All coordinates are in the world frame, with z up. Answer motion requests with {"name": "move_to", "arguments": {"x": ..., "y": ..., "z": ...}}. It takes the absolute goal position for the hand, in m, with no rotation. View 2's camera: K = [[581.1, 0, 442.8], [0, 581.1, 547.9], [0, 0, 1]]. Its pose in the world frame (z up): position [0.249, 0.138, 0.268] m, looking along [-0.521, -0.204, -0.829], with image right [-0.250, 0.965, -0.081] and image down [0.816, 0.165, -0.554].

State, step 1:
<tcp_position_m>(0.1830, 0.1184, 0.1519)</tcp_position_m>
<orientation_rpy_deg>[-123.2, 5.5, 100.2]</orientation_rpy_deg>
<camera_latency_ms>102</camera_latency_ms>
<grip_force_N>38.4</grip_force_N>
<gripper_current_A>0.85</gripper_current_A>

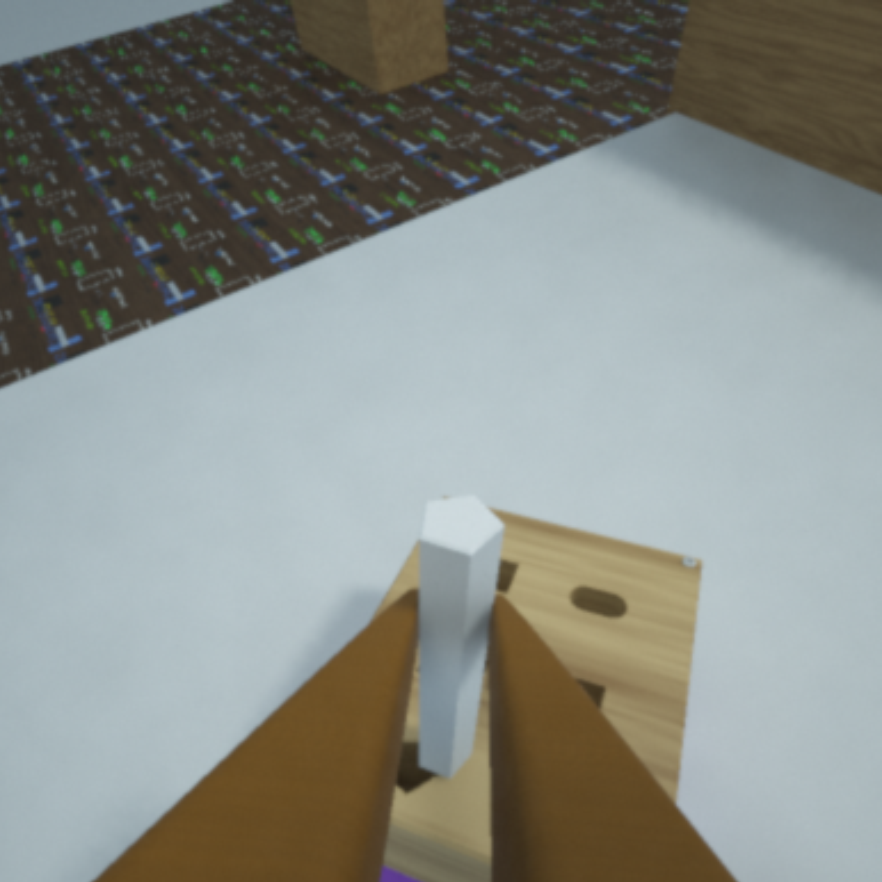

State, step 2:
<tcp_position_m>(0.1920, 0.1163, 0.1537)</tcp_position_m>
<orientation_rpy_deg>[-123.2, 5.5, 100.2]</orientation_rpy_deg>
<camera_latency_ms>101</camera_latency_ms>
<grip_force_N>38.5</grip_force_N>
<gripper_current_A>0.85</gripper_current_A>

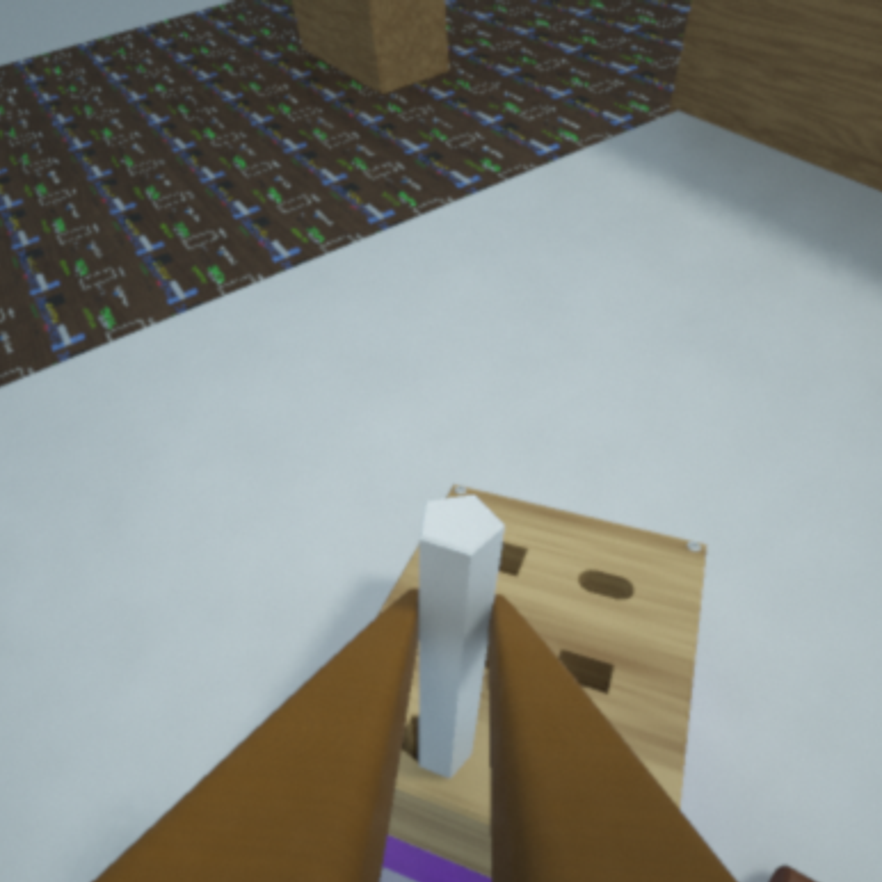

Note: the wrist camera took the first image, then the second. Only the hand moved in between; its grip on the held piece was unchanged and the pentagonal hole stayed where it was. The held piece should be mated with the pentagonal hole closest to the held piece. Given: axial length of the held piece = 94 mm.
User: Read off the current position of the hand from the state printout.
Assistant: (0.1920, 0.1163, 0.1537)
